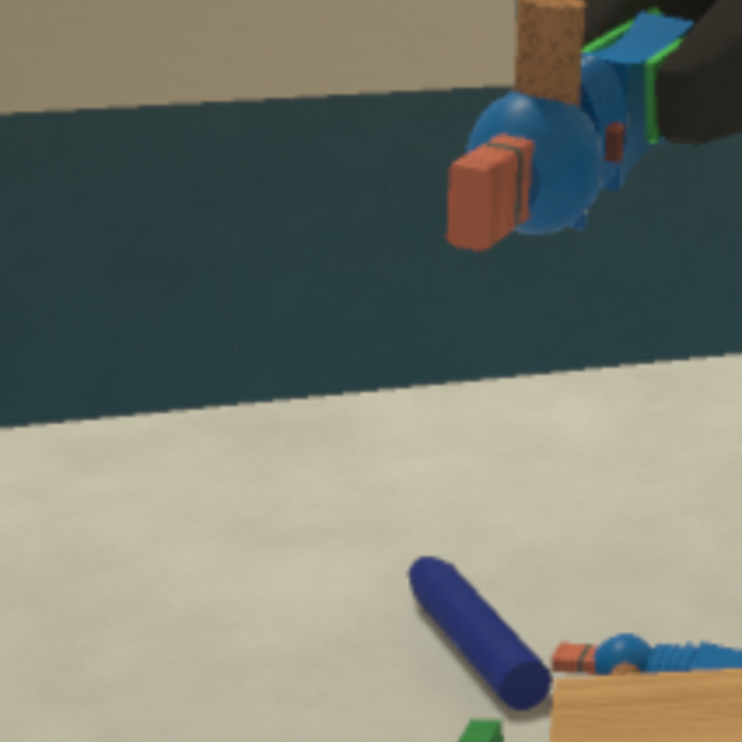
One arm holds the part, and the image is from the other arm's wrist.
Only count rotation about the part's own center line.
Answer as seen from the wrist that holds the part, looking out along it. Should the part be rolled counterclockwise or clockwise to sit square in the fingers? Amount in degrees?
Clockwise, 7°
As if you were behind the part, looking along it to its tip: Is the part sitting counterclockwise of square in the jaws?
Yes
